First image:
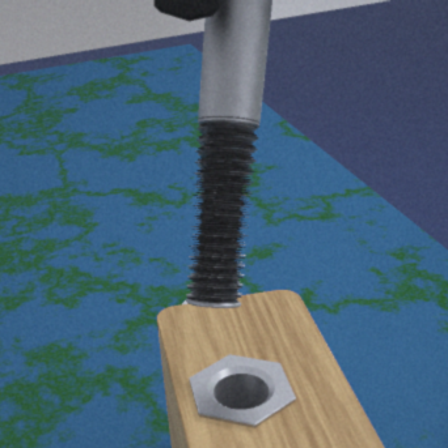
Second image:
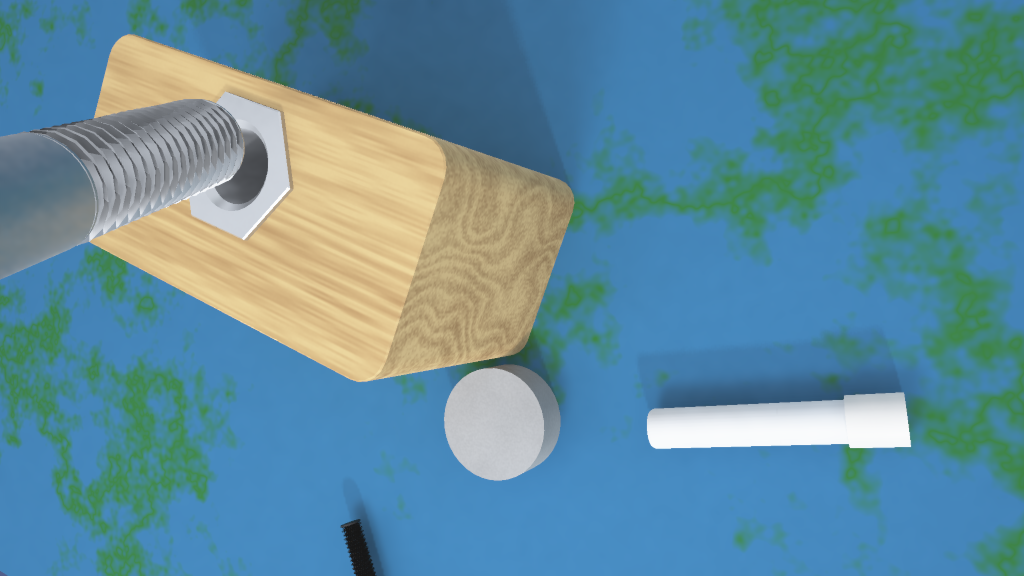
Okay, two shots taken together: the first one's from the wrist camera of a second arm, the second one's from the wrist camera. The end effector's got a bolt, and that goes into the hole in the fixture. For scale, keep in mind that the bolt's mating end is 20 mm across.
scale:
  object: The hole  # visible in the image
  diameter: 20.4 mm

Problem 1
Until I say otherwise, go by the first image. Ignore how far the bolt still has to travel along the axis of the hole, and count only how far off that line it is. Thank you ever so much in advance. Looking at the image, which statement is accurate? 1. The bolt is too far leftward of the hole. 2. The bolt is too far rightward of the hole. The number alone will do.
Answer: 1

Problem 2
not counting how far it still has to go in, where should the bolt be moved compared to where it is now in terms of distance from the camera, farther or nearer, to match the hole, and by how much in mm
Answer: nearer, 14.3 mm

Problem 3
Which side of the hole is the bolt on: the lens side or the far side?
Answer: the far side

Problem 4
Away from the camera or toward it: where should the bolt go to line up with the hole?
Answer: Toward it

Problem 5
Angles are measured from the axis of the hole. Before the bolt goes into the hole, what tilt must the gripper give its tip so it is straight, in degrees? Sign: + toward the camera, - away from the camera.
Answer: -26.0°

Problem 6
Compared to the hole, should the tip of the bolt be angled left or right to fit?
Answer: Right.
